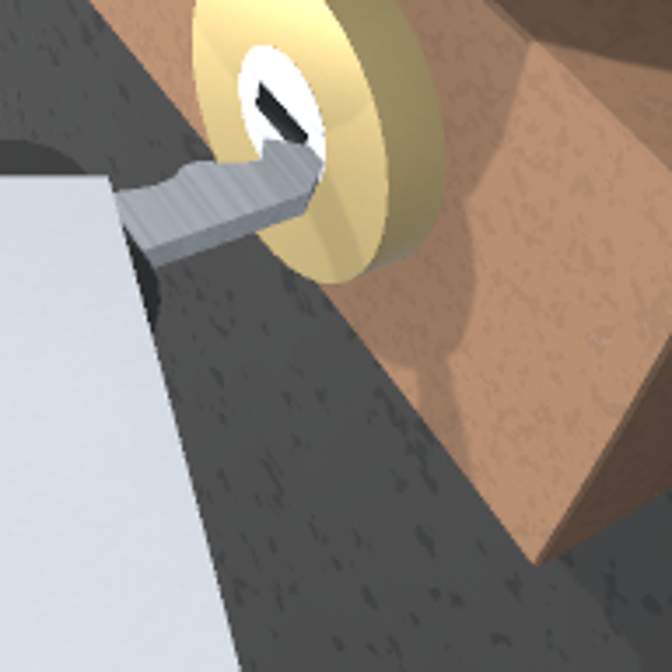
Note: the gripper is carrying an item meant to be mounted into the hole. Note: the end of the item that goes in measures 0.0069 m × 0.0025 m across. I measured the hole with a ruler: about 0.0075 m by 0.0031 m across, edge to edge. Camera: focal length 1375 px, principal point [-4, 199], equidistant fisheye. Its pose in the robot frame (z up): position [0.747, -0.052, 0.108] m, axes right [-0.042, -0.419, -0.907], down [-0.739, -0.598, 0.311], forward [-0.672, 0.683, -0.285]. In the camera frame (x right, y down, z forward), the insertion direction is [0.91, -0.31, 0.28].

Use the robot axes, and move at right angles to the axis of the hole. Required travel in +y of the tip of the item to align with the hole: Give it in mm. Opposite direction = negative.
+5.2

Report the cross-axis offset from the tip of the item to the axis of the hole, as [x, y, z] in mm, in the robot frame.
[0.9, 5.2, 0.0]

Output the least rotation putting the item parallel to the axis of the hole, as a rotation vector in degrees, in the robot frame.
[0, -2, 0]

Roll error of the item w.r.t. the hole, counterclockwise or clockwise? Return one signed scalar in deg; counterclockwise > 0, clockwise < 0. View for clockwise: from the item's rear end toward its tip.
0.0

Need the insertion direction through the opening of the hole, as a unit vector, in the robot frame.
[0.00, 0.00, -1.00]

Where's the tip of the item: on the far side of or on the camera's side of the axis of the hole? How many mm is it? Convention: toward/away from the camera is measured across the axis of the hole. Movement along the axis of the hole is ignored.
2.9 mm to the camera's side

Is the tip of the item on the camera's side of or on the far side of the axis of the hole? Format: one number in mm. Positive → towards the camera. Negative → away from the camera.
+2.9

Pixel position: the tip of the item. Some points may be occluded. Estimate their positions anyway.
[313, 164]

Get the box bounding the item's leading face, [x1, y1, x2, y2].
[303, 145, 323, 184]

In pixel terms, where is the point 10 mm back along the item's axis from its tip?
[210, 200]

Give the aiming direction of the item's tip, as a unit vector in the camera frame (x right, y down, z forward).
[0.91, -0.29, 0.31]

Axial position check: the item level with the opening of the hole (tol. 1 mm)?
yes

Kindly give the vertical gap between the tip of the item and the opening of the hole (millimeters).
0.2

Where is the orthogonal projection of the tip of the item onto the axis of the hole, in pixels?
[279, 120]

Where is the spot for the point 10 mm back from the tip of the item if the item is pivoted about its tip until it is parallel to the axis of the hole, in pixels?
[210, 203]

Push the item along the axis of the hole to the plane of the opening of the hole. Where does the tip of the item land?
[315, 164]
